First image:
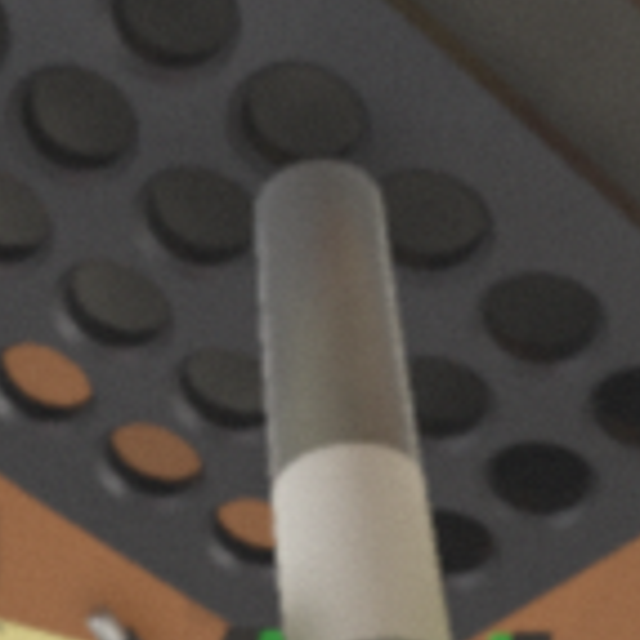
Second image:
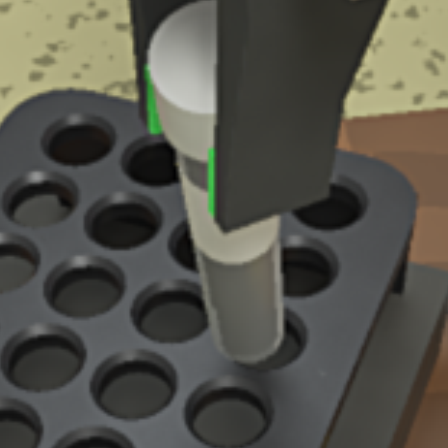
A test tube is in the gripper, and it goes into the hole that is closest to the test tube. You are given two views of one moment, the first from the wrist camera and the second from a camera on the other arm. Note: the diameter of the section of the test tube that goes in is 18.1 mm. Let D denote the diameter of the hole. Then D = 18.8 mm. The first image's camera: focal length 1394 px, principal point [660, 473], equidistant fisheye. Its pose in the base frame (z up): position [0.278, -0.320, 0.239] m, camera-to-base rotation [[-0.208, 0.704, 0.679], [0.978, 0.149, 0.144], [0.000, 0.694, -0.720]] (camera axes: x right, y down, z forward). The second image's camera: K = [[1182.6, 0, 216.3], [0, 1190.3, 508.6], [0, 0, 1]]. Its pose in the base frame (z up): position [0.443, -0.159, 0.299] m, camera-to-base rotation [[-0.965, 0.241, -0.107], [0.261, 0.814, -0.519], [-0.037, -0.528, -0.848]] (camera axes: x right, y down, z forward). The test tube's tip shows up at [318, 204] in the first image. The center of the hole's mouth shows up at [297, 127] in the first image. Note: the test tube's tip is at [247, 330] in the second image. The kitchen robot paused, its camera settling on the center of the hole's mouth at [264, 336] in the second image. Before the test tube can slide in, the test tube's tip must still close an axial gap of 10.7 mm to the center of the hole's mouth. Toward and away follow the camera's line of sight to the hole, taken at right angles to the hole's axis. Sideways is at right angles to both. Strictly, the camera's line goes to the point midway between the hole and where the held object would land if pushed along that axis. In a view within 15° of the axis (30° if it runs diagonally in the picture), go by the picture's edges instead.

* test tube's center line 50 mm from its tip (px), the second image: [235, 230]

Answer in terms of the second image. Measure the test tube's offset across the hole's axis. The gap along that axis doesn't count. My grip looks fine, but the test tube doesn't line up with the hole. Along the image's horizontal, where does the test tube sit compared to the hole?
To the left of it.

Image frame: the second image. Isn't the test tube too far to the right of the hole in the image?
No
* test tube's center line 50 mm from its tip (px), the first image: [346, 472]
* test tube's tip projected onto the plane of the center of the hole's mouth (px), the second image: [248, 357]

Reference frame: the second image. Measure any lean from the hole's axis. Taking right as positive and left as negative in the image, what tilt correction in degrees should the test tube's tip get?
-2°
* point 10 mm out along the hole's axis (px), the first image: [283, 161]

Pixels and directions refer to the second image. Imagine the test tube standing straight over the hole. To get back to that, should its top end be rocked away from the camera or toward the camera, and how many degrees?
Away from the camera, 16 degrees.

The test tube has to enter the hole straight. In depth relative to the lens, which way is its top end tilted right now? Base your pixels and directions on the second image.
Toward the lens
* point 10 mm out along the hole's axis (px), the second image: [264, 310]

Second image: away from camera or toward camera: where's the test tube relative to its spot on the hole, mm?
toward camera, 7 mm

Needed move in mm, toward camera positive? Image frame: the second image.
-7 mm
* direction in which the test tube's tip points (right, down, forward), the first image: [-0.23, -0.78, 0.58]
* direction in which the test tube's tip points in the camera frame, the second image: [0.07, 0.27, 0.96]
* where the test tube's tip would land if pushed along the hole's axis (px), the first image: [332, 166]

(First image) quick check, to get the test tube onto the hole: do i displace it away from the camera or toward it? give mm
toward the camera, 4 mm
